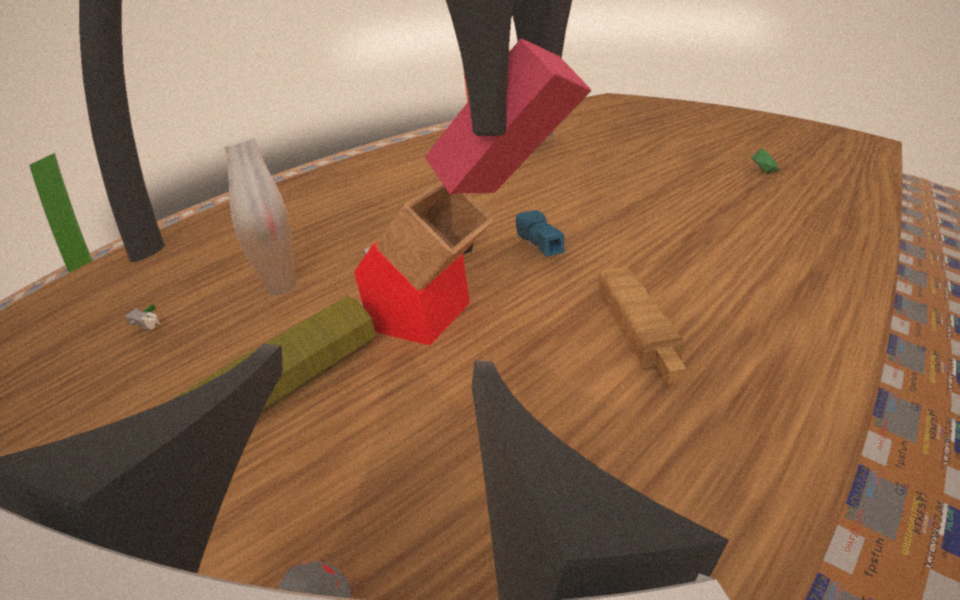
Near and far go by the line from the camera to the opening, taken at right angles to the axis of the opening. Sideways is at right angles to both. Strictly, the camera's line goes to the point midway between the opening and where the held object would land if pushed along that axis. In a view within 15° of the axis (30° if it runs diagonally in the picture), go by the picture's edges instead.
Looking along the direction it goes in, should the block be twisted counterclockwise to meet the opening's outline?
Yes.
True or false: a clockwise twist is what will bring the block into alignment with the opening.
False
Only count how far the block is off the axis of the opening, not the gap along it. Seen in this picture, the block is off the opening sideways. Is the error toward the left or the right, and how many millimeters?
Toward the left, 6.8 mm
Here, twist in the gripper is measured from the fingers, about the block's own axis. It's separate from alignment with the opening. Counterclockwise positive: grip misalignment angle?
-7.5°
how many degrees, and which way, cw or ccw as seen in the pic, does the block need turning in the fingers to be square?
7.5° ccw
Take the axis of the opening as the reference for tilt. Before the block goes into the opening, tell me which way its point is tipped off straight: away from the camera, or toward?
Toward
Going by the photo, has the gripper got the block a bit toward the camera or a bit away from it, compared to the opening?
A bit away from the camera, 1.6 mm.
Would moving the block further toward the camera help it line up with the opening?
Yes
